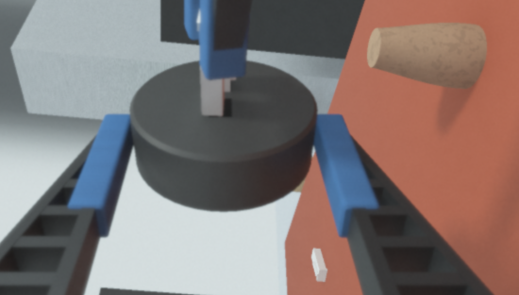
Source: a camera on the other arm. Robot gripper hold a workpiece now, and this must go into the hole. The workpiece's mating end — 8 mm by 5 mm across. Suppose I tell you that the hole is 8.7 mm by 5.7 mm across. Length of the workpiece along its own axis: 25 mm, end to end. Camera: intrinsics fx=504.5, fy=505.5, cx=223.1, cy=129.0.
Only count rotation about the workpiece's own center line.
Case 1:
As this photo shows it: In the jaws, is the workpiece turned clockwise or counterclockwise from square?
Clockwise

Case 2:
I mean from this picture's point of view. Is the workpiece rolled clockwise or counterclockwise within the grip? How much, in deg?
Clockwise, 17°

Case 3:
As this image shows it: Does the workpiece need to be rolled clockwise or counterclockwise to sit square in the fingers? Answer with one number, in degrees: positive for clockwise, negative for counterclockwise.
-17
